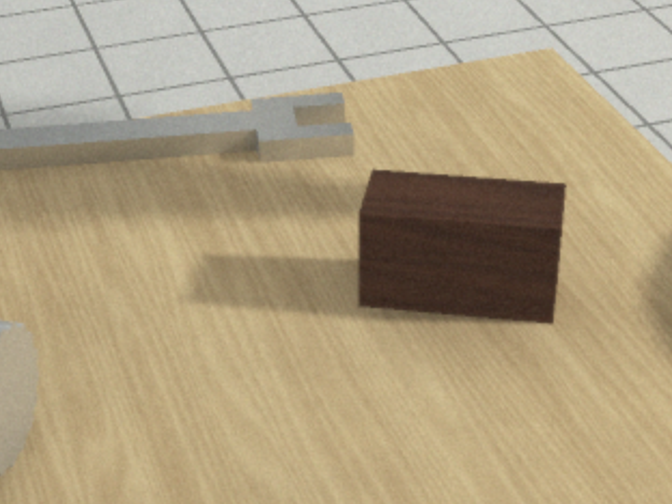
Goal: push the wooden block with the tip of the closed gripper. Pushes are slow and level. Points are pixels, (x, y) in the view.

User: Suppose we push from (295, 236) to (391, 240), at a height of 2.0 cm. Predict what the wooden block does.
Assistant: It slides along with almost no turn.
